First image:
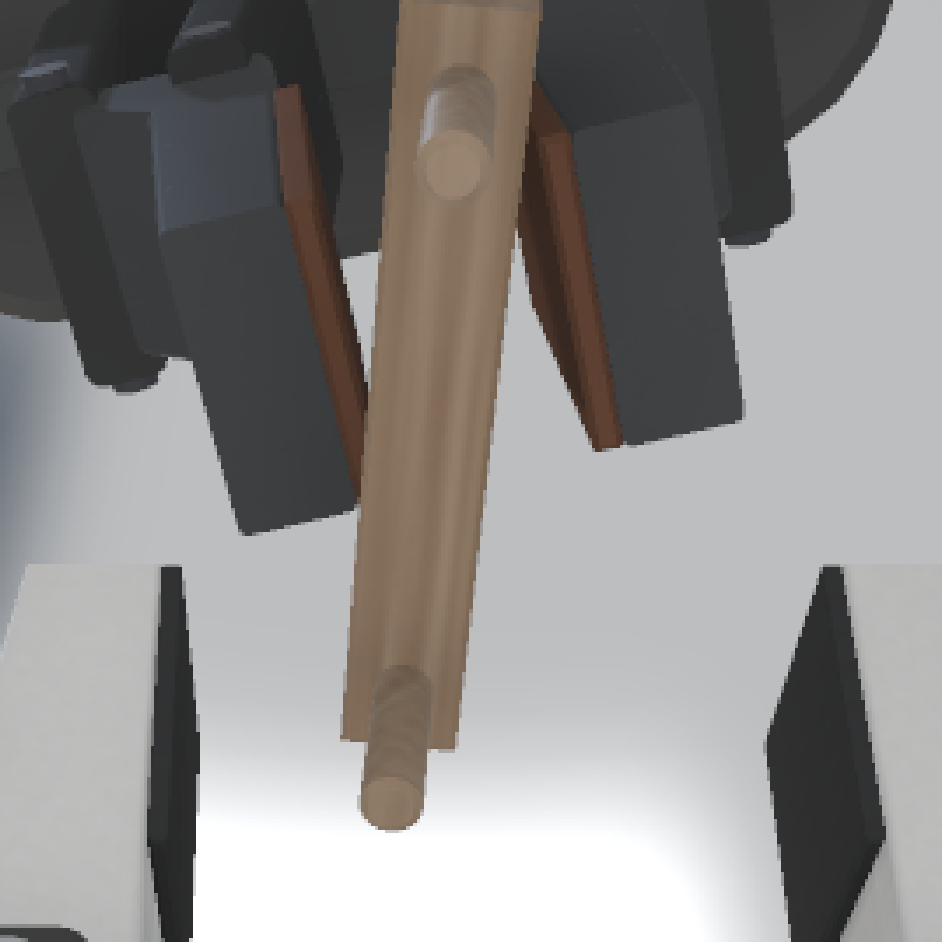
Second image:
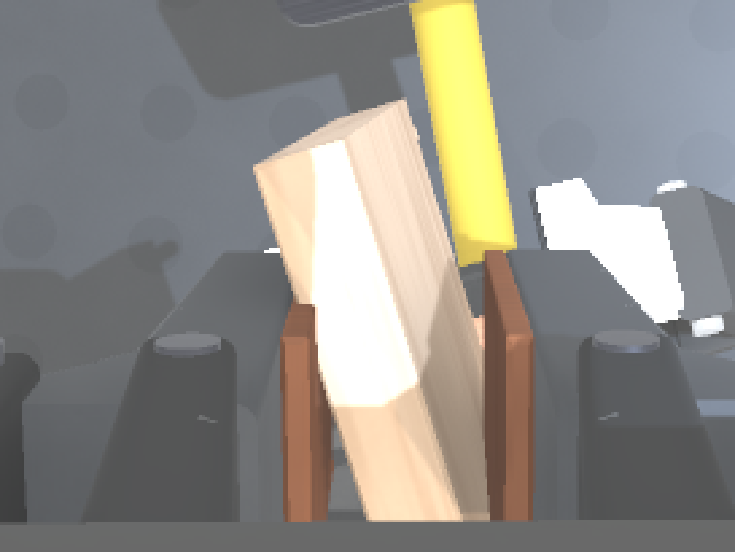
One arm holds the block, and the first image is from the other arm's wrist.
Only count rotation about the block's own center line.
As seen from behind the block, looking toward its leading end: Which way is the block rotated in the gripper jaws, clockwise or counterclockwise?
counterclockwise

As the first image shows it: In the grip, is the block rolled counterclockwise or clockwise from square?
clockwise

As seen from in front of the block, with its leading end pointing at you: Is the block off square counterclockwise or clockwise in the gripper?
clockwise

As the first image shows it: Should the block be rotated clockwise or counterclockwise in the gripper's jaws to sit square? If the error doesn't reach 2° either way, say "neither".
counterclockwise

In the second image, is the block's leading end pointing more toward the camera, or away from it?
away

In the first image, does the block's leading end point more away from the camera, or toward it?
toward
